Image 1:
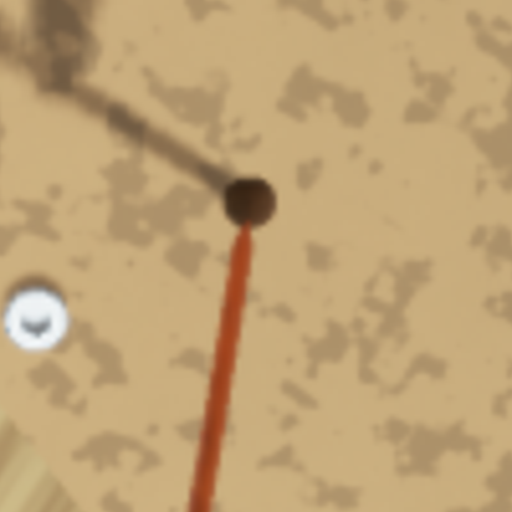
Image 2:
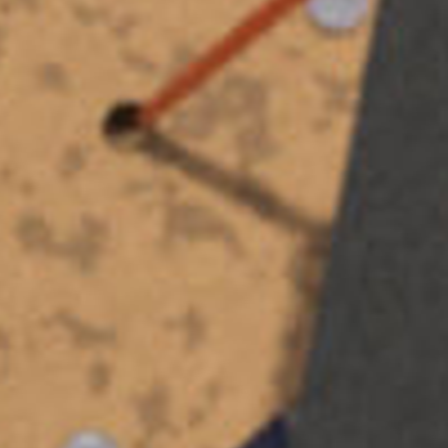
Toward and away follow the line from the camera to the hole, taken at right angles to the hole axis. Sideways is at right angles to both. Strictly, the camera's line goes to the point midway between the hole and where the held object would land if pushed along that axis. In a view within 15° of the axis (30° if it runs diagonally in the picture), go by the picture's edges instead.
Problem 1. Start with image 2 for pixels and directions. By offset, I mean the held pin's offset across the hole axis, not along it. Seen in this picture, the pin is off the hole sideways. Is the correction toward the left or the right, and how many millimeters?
Toward the left, 1 mm

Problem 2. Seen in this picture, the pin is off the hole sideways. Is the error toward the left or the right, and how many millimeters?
Toward the right, 1 mm

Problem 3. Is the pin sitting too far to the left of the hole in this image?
No

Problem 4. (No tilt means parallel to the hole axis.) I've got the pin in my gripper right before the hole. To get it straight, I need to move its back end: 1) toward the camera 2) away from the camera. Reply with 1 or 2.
2

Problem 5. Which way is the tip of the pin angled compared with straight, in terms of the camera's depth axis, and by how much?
Away from the camera, 22°

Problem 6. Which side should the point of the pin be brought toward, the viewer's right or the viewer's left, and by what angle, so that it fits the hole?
The viewer's right, 22°

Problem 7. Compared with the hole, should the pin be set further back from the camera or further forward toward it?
Further back

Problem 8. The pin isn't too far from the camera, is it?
No, it isn't.
